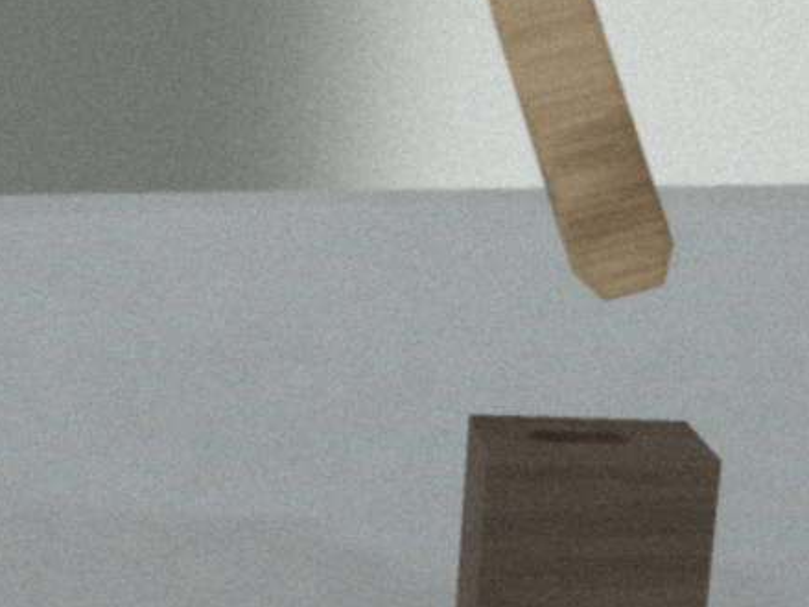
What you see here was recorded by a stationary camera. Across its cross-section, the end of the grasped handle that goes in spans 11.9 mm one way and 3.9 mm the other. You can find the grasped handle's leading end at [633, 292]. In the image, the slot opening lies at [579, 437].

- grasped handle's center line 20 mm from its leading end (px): [580, 126]
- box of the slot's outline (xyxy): [527, 430, 630, 444]
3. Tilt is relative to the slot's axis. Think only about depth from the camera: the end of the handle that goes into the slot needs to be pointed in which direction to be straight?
Away from the camera
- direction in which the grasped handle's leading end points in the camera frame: [0.27, 0.93, -0.23]
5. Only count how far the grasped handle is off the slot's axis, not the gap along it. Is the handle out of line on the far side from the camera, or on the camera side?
On the camera side, 23 mm.
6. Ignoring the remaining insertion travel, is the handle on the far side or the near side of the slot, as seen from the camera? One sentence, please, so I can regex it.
It is on the near side.
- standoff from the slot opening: 24 mm
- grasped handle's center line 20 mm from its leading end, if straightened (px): [650, 109]
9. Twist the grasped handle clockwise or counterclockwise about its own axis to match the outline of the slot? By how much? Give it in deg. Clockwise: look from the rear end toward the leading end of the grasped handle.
1° counterclockwise
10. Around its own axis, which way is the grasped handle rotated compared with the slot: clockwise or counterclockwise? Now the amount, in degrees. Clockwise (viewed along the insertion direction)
1° clockwise
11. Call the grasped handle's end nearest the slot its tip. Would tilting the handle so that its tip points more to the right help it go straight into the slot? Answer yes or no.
no
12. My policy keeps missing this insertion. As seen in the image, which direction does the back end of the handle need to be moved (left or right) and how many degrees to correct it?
Right, 22 degrees
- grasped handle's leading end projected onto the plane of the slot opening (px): [615, 496]
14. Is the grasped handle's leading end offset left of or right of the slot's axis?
right
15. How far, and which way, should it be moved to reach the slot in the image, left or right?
5 mm left
